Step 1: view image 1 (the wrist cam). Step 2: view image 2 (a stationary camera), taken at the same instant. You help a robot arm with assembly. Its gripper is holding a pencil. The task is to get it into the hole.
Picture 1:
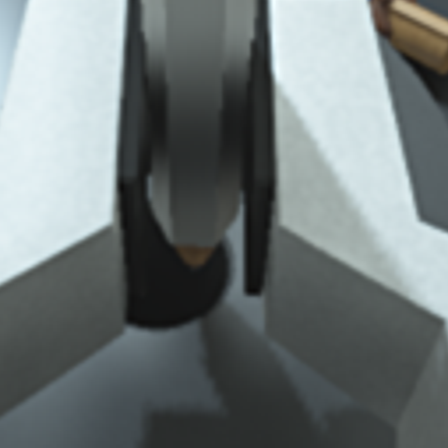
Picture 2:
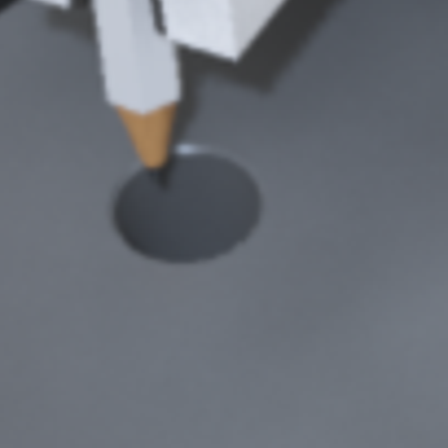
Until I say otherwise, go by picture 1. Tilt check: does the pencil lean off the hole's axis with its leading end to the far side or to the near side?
Far side
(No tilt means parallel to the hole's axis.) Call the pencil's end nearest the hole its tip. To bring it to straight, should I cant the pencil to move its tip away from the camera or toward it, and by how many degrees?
Tip toward the camera, 2°
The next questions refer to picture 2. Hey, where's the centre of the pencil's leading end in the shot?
[156, 181]
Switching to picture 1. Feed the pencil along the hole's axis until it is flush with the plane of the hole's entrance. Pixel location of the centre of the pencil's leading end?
[194, 271]
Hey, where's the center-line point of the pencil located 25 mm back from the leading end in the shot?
[196, 171]
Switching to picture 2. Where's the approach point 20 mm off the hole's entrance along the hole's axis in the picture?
[168, 81]
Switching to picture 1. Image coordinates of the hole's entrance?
[158, 264]
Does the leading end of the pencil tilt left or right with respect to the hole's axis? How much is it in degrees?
0°
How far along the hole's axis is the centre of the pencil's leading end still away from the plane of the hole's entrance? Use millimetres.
1.0 mm
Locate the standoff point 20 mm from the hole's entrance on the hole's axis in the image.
[154, 183]
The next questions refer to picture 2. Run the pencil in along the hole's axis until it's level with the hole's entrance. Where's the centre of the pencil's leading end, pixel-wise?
[157, 187]
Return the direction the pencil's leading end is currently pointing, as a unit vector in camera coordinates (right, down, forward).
[0.05, 0.63, 0.77]
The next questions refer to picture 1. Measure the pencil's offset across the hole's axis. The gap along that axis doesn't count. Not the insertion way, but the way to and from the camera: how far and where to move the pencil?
1.0 mm farther from the camera
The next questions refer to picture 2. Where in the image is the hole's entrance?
[187, 203]
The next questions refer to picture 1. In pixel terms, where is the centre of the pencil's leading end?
[194, 267]
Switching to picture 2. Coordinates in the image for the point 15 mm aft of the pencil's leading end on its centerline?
[144, 86]
